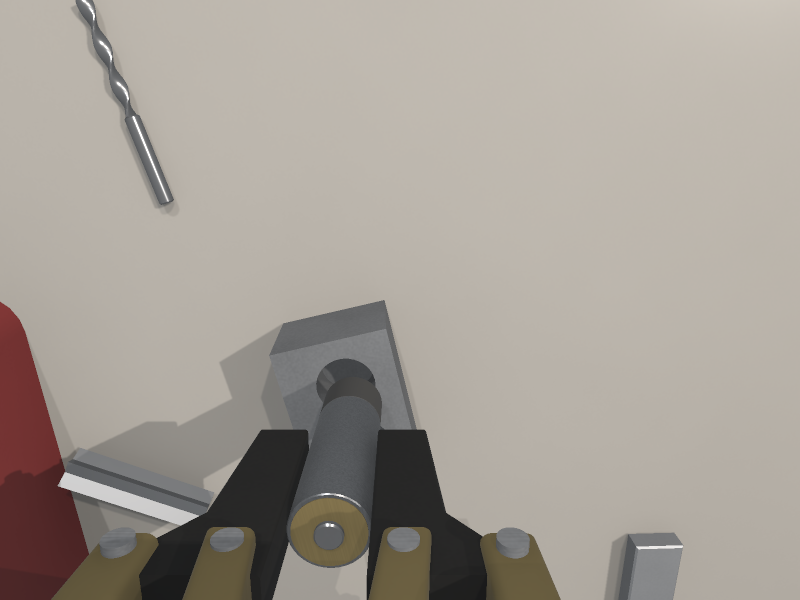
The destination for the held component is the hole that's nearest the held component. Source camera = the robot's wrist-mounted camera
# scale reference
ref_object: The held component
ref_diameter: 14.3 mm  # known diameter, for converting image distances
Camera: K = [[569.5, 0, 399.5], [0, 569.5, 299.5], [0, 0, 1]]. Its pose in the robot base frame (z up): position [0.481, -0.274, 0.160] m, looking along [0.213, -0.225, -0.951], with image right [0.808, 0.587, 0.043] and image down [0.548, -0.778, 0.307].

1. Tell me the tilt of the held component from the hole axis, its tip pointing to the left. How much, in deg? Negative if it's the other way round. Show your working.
Tip at (353, 403)
50 mm back along its center line: (329, 532)
If it were straight, that would be at (342, 547)
The difference has a component of 14.7 px to the left
At about 6.07 px/mm, that's 14.7 / 6.07 = 2.4 mm
Its back end leans asin(2.4 / 50) = 3° that way, so its tip points to the right
Answer: -3
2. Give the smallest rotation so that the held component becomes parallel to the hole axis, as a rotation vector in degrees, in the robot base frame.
[1, 4, 0]
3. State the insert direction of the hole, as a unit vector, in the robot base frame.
[0.00, 0.00, -1.00]
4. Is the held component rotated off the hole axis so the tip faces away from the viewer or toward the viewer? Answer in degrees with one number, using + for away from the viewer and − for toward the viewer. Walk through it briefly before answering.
Tip at (353, 403)
50 mm back along its center line: (329, 532)
If it were straight, that would be at (342, 547)
The difference has a component of 13.2 px toward the viewer
At about 4.98 px/mm, that's 13.2 / 4.98 = 2.7 mm
Its back end leans asin(2.7 / 50) = 3° that way, so its tip points away from the viewer
Answer: 3
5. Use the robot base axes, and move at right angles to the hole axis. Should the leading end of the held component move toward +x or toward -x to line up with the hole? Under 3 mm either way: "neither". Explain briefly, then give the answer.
Move to the right ≈ -2.3 mm, along [0.87, 0.50, 0.00]
Move away from the viewer ≈ -0.2 mm, along [0.50, -0.87, 0.00]
x: -2.3 × 0.87 + -0.2 × 0.5 = -2.1 mm
Answer: neither
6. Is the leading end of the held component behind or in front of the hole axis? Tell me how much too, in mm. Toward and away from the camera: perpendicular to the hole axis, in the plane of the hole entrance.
0.2 mm behind
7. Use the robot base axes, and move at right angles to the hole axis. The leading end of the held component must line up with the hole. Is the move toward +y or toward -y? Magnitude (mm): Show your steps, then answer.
Move to the right ≈ -2.3 mm, along [0.87, 0.50, 0.00]
Move away from the viewer ≈ -0.2 mm, along [0.50, -0.87, 0.00]
y: -2.3 × 0.5 + -0.2 × -0.87 = -1.0 mm
Answer: 1.0 mm -y
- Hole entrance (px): (345, 385)
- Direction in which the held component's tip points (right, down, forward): [0.00, -0.25, 0.97]
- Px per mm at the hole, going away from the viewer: 3.4
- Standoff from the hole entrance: 8.7 mm
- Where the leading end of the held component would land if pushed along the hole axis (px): (354, 387)
